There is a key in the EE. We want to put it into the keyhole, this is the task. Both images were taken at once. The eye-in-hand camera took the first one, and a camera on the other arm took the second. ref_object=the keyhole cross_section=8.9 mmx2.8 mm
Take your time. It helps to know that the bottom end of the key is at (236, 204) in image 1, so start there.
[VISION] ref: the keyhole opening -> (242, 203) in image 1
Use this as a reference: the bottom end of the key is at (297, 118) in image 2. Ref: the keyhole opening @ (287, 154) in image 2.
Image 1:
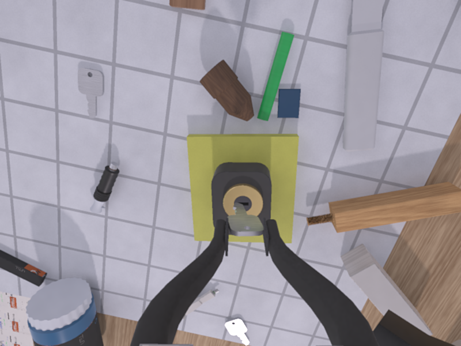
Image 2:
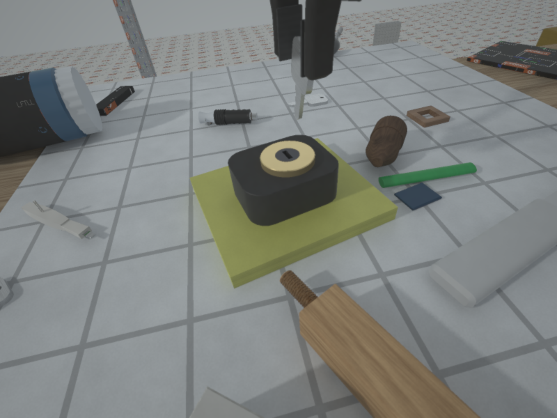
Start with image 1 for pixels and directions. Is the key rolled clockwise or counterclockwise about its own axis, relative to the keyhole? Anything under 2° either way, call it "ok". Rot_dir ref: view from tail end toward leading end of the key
Clockwise
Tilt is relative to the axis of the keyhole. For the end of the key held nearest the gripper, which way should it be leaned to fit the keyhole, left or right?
left
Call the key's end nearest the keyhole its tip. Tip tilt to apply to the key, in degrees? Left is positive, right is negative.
-14°
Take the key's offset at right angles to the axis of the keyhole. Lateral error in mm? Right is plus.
-5.1 mm
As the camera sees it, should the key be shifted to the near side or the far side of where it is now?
the far side
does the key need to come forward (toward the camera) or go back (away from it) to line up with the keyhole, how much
back, 8.7 mm
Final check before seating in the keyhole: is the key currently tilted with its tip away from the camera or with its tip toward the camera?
It is tilted with its tip 2° away from the camera.
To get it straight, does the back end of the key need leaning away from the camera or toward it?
Away from the camera
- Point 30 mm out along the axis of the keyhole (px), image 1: (241, 224)
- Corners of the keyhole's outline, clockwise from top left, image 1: (237, 202), (248, 202), (248, 205), (237, 205)
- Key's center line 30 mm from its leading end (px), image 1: (245, 225)
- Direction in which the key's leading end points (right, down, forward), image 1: [-0.16, -0.33, 0.93]
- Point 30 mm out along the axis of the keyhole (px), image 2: (283, 103)
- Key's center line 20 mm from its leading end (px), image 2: (300, 84)
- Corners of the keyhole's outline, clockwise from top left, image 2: (281, 151), (286, 150), (293, 157), (288, 159)
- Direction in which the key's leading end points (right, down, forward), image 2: [-0.05, 0.57, 0.82]
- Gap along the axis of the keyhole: 17.9 mm
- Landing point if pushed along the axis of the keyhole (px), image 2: (298, 146)
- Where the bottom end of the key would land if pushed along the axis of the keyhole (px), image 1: (237, 193)
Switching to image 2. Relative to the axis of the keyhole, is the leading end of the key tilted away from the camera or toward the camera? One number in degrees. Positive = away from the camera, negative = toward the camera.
12
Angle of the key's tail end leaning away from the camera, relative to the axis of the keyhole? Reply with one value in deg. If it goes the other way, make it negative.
-12
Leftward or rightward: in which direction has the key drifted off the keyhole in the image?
Rightward
